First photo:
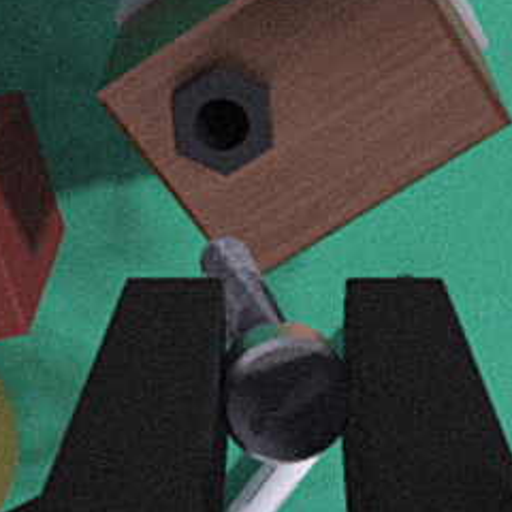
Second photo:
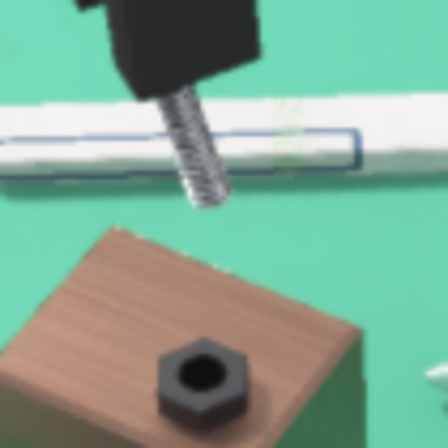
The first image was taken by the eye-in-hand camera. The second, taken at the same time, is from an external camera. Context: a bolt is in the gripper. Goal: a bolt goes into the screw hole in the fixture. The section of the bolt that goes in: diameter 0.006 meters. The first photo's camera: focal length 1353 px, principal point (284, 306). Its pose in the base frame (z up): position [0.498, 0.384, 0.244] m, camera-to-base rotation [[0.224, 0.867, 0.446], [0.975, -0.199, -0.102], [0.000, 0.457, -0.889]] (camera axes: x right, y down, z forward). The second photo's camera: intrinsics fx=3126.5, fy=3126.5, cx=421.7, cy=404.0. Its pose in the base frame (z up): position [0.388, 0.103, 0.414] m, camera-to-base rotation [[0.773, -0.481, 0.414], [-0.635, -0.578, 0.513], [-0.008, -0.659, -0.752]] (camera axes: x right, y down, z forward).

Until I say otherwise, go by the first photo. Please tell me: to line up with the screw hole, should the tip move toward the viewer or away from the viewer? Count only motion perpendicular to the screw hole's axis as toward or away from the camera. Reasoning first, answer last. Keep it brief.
The first photo: tip at (224, 260), screw hole at (221, 124)
The second photo: tip at (212, 197), screw hole at (202, 373)
Let g be the gap along the axis, d the offset away from the first photo's camera, and s the offset to the right in the first photo
s ≈ 2.1 mm
In the first photo it looks 15.2 mm out along the axis: 0.34 g + 0.94 d - 0.02 s = 15.2
In the second photo it looks 24.4 mm out along the axis: 0.67 g + 0.17 d + 0.72 s = 24.4
Solving: g = 33.1 mm, d = 4.2 mm
So: toward
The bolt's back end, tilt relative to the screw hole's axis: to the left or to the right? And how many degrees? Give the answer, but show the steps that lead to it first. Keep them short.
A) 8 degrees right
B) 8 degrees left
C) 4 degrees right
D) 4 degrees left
Tip at (224, 260)
30 mm back along its center line: (263, 347)
If it were straight, that would be at (212, 396)
The difference has a component of 45.1 px to the right
At about 10.68 px/mm, that's 45.1 / 10.68 = 4.2 mm
Its back end leans asin(4.2 / 30) = 8° that way, so its tip points to the left
So: A
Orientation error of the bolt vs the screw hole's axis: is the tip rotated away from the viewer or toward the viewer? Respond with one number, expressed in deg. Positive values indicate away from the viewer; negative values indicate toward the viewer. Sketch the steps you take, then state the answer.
Tip at (224, 260)
30 mm back along its center line: (263, 347)
If it were straight, that would be at (212, 396)
The difference has a component of 50.3 px toward the viewer
At about 9.26 px/mm, that's 50.3 / 9.26 = 5.4 mm
Its back end leans asin(5.4 / 30) = 10° that way, so its tip points away from the viewer
So: 10
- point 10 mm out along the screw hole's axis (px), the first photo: (218, 151)
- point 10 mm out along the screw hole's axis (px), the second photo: (198, 327)
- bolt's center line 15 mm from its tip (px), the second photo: (183, 115)
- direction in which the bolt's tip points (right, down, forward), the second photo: [0.23, 0.69, 0.68]
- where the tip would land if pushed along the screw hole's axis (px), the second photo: (225, 355)
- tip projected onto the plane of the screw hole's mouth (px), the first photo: (234, 156)
